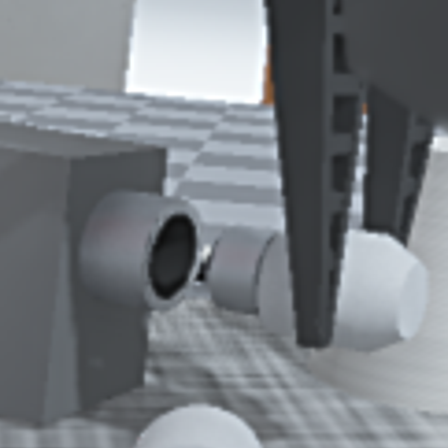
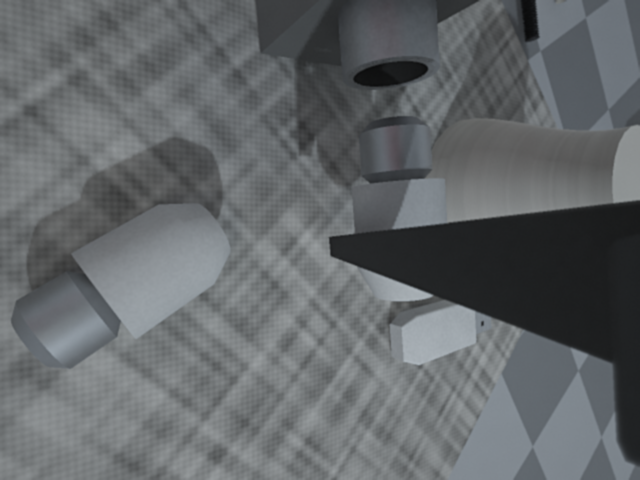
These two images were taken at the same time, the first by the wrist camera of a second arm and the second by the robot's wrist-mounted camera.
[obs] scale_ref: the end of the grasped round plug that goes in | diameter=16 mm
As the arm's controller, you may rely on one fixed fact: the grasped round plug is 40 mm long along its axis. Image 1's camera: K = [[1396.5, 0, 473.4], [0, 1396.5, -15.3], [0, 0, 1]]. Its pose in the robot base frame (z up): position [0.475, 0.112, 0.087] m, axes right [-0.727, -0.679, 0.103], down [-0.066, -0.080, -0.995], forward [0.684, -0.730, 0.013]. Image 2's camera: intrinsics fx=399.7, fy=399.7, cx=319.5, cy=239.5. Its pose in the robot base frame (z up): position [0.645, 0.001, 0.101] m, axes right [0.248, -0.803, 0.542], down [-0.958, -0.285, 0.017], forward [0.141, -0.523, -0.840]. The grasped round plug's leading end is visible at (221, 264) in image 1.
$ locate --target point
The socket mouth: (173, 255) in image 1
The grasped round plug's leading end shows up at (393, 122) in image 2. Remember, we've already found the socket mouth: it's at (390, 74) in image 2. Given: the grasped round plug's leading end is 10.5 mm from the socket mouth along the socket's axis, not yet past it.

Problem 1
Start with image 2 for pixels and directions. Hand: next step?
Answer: It's lined up and straight, so guide it straight in.
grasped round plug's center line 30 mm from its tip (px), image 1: (363, 291)
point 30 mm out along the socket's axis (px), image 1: (312, 281)
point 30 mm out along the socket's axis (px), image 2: (398, 207)
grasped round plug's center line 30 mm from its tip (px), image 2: (401, 252)
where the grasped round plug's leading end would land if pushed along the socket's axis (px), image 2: (390, 74)
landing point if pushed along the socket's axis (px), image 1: (173, 255)
